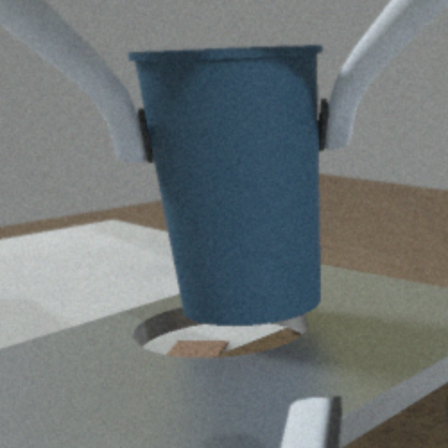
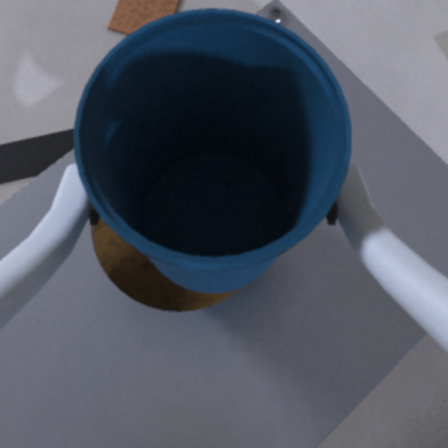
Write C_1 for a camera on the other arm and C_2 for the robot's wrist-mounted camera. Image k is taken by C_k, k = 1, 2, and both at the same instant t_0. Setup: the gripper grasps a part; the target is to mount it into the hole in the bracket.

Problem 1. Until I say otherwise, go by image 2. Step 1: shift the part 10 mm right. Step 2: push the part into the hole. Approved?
Not yet. That move goes the wrong way. Move the part 10 mm left. Then slide it straight in.
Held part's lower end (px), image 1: (253, 303)
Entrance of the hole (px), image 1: (222, 326)
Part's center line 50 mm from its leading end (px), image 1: (235, 136)
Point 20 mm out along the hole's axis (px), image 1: (217, 263)
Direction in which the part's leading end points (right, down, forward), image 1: [0.04, 0.93, 0.36]
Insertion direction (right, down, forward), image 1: [0.00, 0.94, 0.35]
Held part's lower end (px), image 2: (212, 219)
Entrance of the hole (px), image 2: (179, 220)
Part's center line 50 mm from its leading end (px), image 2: (212, 166)
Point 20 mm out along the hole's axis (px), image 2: (179, 202)
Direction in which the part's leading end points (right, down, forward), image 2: [0.00, 0.38, 0.93]
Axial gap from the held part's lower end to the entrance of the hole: 7 mm
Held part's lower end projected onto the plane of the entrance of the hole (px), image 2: (211, 225)
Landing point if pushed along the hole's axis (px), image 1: (254, 325)
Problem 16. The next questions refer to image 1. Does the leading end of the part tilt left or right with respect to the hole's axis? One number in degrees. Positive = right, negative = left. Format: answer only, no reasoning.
2
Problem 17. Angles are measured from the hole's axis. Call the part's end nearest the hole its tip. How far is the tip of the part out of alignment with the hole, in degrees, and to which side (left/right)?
2 degrees, right
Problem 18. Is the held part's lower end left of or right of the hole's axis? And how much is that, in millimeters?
Right, 10 mm
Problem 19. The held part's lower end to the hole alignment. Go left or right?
Left
